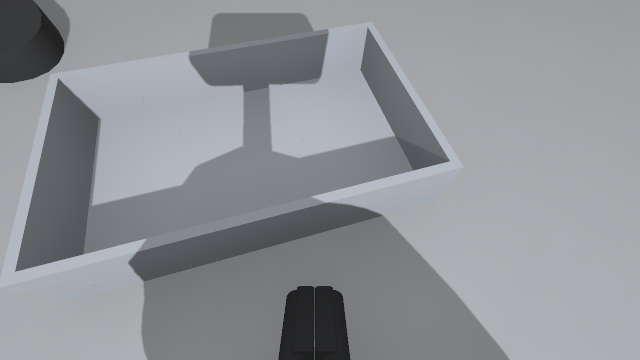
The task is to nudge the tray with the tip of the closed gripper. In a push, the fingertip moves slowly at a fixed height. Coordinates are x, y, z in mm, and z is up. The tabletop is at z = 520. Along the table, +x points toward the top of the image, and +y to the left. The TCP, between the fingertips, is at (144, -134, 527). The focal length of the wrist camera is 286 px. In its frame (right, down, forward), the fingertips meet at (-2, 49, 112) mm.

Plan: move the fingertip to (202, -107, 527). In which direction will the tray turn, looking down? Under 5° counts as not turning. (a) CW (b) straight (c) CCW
b

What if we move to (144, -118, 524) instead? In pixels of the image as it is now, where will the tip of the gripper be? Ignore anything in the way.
(275, 305)
